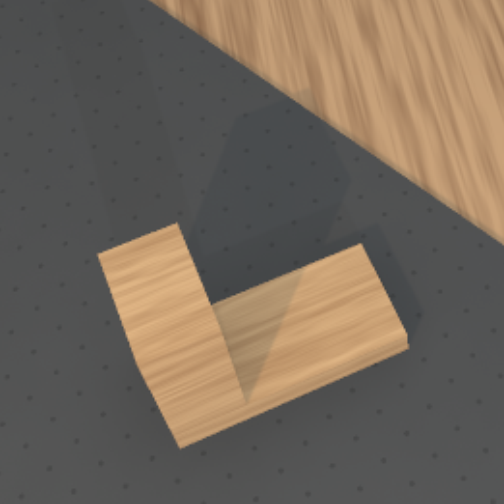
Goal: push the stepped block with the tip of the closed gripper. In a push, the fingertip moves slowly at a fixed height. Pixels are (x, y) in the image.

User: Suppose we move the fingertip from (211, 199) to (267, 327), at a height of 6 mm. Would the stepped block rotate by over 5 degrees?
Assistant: Yes.
